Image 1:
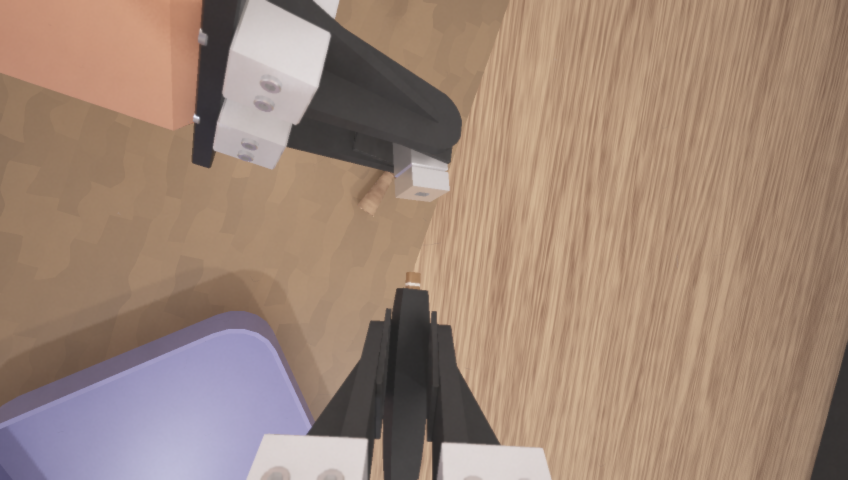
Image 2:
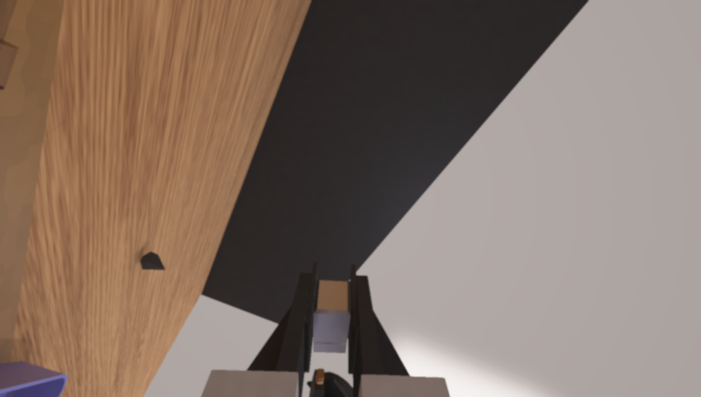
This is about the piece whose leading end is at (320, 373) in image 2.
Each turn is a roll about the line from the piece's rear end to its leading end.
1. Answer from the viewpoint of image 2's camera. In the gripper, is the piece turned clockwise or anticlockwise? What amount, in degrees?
32° anticlockwise
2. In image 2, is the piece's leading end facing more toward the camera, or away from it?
toward
